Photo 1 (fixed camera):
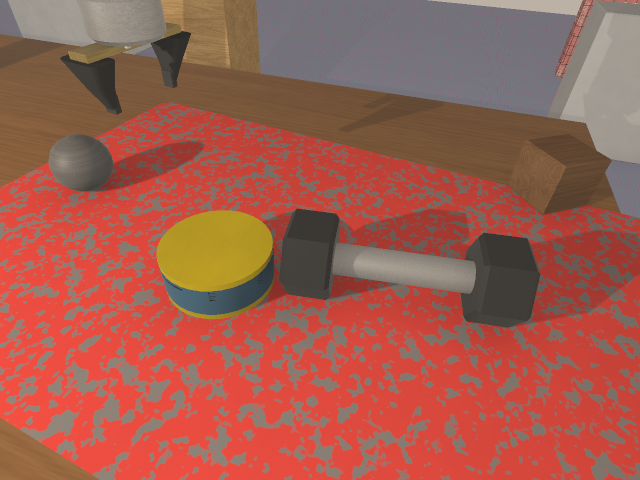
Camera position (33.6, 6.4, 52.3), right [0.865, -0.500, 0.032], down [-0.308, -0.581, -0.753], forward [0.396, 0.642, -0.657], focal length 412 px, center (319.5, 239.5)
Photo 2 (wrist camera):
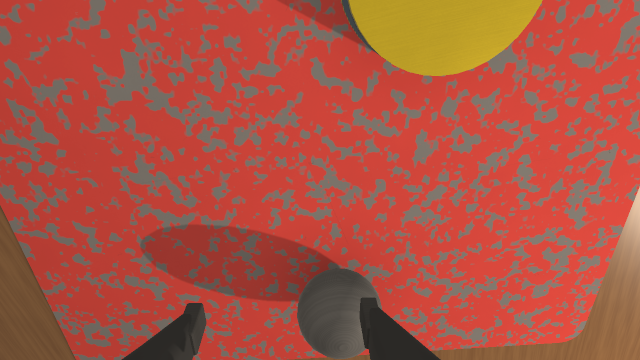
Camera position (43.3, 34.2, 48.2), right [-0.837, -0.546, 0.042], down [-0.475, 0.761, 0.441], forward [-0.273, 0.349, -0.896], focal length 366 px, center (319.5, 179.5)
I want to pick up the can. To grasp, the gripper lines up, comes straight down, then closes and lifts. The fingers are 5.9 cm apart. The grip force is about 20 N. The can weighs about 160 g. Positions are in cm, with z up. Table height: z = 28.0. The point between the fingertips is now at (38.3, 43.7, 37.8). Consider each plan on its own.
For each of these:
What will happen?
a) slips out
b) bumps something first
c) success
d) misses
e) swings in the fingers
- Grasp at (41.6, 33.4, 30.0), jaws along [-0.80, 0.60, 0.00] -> a
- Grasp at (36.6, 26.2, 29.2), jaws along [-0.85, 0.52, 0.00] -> a
